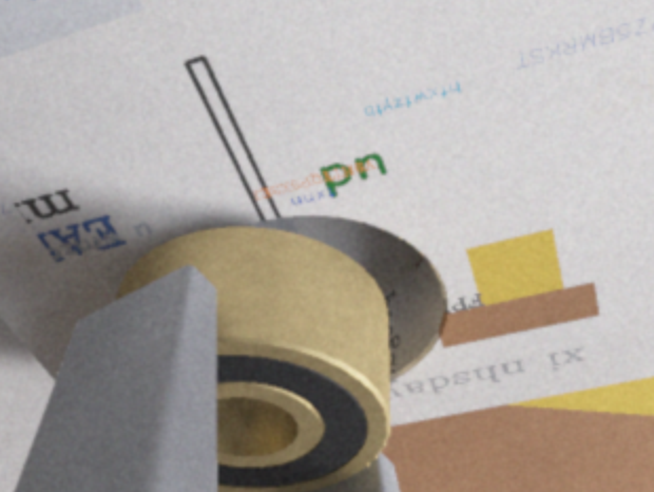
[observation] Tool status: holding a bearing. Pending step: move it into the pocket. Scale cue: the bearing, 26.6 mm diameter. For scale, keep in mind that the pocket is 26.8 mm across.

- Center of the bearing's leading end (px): (250, 321)
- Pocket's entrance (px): (307, 317)
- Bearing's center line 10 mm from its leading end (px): (244, 406)
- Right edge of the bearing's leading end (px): (386, 325)
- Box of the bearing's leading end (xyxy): [116, 227, 386, 396]
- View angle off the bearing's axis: 52°
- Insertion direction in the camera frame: [0.02, -0.77, 0.64]
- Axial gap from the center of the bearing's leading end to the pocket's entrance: 1 mm
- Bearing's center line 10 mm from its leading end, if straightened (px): (248, 403)

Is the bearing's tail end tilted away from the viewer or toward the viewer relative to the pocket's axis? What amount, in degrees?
Away, 3°

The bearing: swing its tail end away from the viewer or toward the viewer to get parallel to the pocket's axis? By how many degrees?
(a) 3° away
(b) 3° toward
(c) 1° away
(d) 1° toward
b

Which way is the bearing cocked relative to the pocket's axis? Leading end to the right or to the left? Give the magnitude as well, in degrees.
Right, 2°

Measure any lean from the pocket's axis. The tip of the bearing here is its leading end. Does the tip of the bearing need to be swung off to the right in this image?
No.
